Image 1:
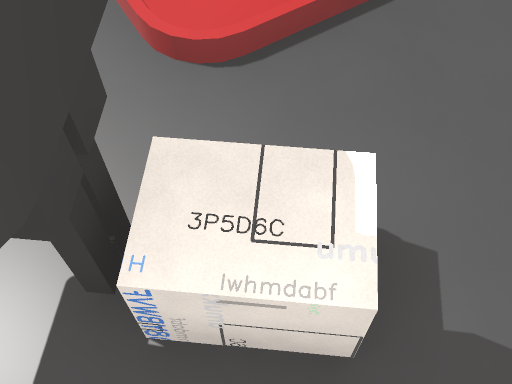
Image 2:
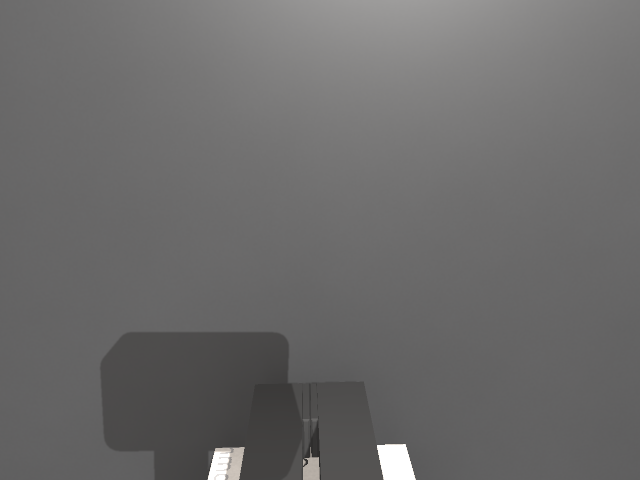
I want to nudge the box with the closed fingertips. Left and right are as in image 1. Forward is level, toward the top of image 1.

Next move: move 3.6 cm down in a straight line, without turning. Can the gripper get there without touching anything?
No
